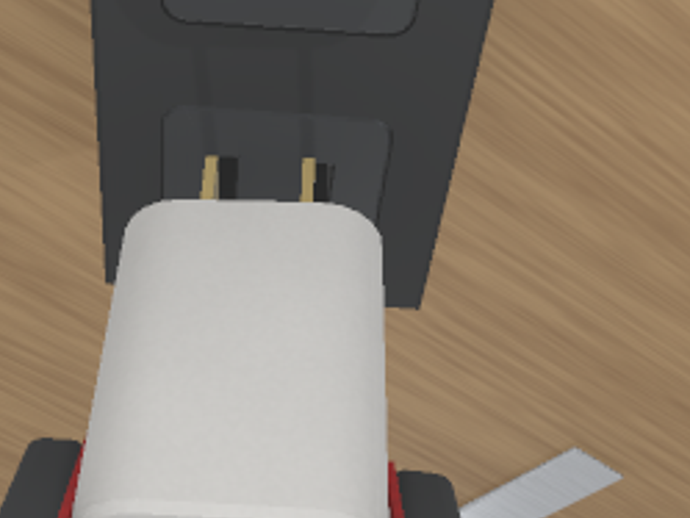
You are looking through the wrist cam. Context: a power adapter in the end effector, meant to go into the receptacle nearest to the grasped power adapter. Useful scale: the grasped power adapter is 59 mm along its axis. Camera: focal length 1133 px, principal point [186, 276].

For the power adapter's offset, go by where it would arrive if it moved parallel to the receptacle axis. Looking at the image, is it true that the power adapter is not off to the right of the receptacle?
Yes
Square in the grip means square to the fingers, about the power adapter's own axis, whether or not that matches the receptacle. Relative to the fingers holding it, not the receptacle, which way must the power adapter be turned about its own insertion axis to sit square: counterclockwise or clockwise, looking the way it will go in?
Clockwise
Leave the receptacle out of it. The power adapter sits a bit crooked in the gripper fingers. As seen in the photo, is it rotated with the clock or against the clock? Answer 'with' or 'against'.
against
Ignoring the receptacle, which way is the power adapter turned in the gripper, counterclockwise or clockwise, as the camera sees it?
It's turned counterclockwise in the gripper.
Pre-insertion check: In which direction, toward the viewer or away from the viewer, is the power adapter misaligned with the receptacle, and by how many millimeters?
Toward the viewer, 1.9 mm
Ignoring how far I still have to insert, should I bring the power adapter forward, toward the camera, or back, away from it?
I should bring it back.
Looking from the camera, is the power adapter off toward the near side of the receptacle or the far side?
Near side
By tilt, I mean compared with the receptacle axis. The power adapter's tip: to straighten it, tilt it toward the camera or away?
Away, by 2°.
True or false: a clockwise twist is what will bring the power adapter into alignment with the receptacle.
True
